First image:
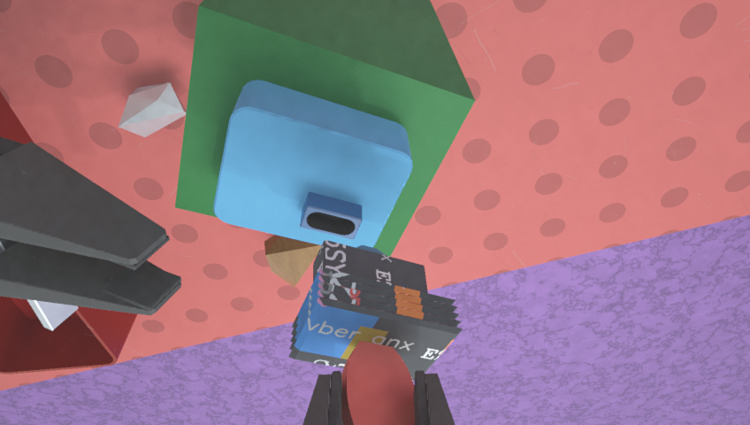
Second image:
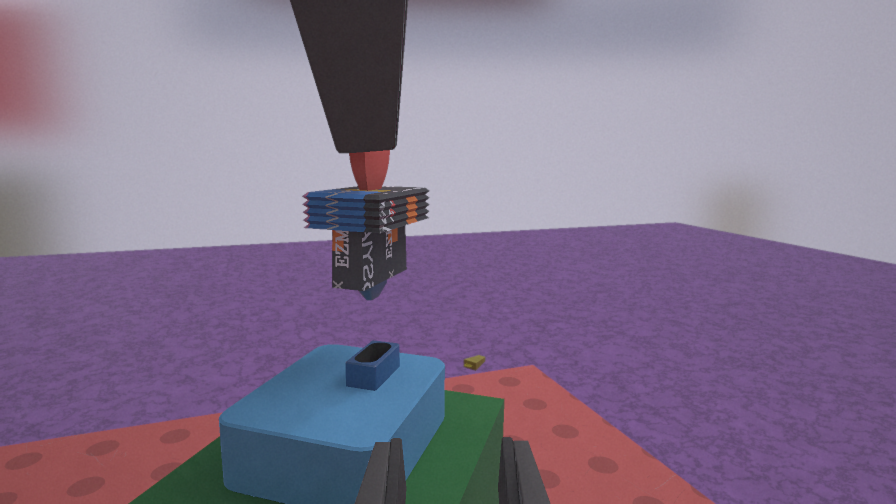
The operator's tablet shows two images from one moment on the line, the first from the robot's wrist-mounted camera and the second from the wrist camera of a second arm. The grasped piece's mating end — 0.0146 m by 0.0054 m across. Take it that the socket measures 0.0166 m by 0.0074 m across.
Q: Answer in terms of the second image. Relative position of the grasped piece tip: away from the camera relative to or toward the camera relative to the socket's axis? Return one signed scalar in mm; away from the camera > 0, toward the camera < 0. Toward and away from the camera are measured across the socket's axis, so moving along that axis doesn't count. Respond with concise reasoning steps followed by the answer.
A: The second image: tip at (372, 297), socket at (373, 352)
The first image: tip at (368, 249), socket at (331, 223)
Let g be the gap along the axis, d the offset away from the second image's camera, and s the offset to the right in the second image
s ≈ -0.1 mm
In the second image it looks 17.3 mm out along the axis: 0.93 g + 0.37 d = 17.3
In the first image it looks 12.0 mm across the axis (right is positive): 0.98 d + 0.18 s = 12.0
Solving: g = 13.7 mm, d = 12.3 mm
Final answer: 12.3
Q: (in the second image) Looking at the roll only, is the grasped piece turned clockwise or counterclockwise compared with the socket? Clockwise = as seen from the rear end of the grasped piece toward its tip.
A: clockwise
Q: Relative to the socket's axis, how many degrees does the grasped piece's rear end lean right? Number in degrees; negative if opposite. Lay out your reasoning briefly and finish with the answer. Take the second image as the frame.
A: Tip at (372, 297)
30 mm back along its center line: (371, 205)
If it were straight, that would be at (371, 205)
The difference has a component of 0.1 px right
At about 3.23 px/mm, that's 0.1 / 3.23 = 0.0 mm
Its rear end leans asin(0.0 / 30) = 0° that way
Final answer: 0
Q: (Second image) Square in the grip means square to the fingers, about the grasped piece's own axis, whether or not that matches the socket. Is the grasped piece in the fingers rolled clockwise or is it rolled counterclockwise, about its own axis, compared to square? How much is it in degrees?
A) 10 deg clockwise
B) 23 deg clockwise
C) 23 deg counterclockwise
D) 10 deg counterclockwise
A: B
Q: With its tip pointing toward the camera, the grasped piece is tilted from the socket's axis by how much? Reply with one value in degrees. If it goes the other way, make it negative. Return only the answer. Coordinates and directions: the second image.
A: 1
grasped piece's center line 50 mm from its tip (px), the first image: (378, 405)
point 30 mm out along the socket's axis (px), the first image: (327, 294)
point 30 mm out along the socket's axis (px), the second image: (372, 256)
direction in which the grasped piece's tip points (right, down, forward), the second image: [-0.01, 0.98, 0.19]
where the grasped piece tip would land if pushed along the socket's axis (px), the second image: (373, 337)
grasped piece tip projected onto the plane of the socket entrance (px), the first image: (367, 220)
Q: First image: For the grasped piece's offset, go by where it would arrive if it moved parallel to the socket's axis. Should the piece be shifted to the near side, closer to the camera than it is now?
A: No
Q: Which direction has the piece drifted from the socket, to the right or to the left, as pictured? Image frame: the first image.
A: It has drifted to the right.
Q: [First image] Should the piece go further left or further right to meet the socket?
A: left
